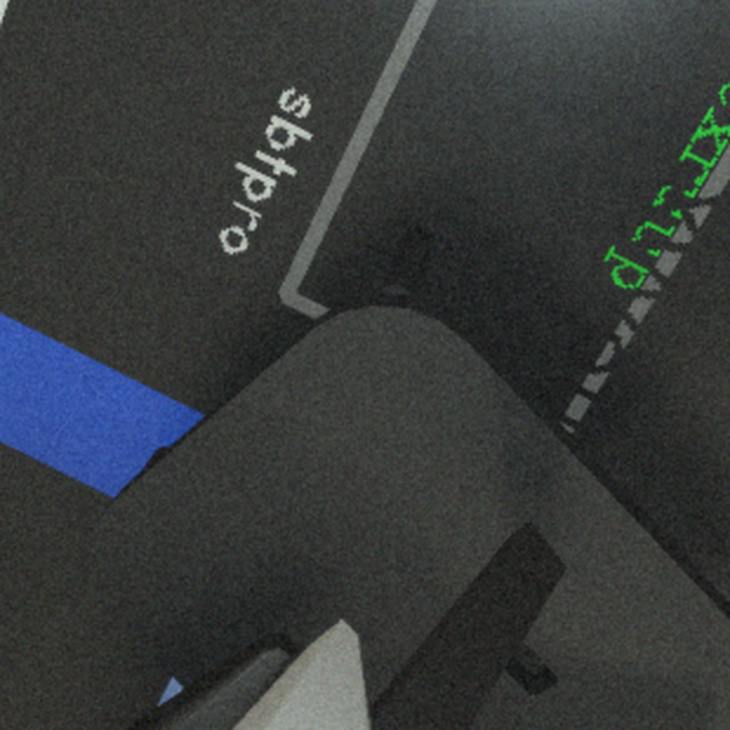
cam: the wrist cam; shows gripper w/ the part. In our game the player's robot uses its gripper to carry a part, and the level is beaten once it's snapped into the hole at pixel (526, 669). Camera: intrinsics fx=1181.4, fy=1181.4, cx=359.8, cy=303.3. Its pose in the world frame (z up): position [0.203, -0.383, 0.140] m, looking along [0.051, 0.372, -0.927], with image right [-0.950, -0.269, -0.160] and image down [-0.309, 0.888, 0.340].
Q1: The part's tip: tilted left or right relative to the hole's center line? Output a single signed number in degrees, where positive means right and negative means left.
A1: 12
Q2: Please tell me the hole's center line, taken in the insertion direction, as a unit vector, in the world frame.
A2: [0.00, 0.00, -1.00]
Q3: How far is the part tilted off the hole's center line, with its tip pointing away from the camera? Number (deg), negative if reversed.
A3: 13
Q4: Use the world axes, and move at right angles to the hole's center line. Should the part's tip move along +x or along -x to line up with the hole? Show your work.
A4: Move right ≈ -0.8 mm, along [-0.96, -0.28, 0.00]
Move farther from the camera ≈ 22.8 mm, along [-0.28, 0.96, 0.00]
x: -0.8 × -0.96 + 22.8 × -0.28 = -5.6 mm
Answer: -x
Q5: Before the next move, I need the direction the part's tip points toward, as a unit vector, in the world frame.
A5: [-0.26, 0.15, -0.95]
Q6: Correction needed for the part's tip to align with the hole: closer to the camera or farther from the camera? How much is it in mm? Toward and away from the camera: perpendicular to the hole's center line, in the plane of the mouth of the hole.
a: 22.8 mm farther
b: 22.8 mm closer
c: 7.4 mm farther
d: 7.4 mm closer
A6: a
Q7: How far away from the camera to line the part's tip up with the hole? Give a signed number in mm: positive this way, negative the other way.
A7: 22.8
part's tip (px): (536, 553)
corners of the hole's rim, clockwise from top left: (491, 658), (519, 639), (560, 680), (532, 699)
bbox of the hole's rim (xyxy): [491, 639, 560, 699]
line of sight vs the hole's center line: 37°
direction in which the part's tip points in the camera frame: [0.36, -0.11, 0.93]
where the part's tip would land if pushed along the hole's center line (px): (537, 538)
